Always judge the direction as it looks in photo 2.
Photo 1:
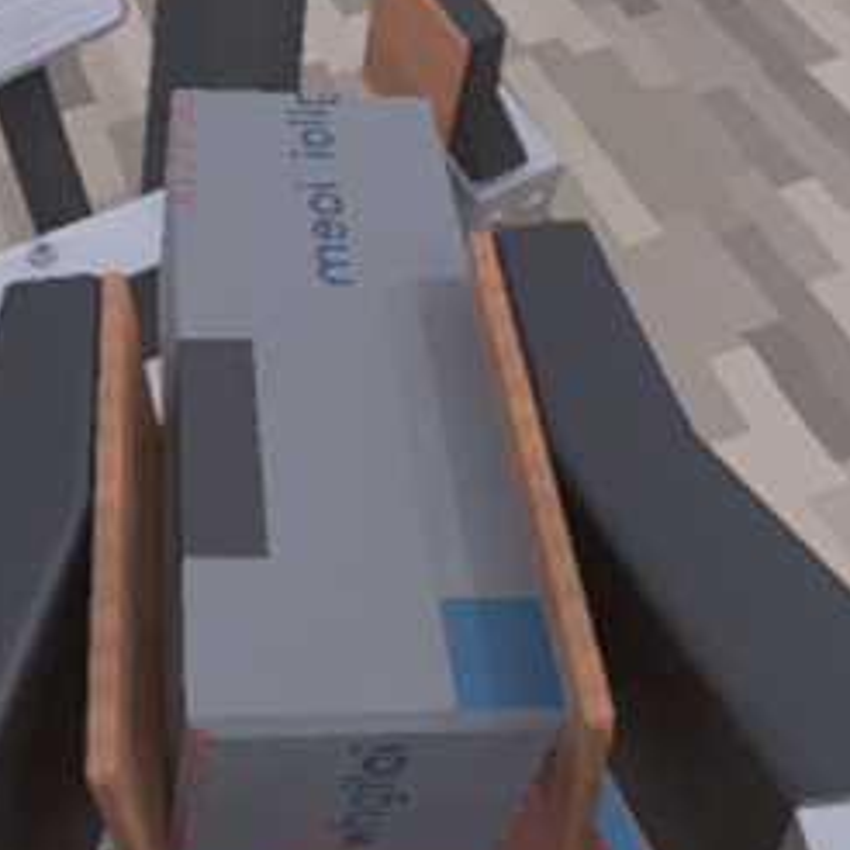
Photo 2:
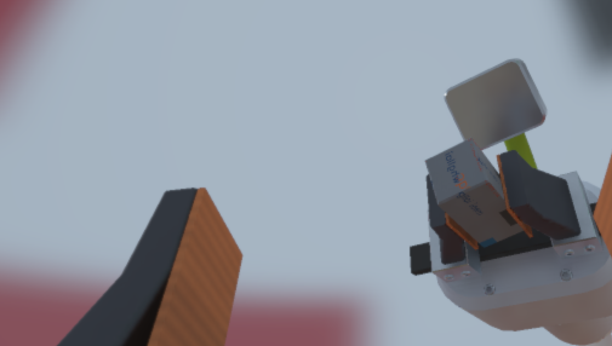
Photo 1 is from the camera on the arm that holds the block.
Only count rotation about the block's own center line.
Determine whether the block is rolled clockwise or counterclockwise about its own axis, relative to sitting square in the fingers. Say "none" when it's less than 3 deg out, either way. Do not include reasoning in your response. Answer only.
counterclockwise
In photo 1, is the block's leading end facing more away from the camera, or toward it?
away
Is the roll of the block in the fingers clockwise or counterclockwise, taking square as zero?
counterclockwise
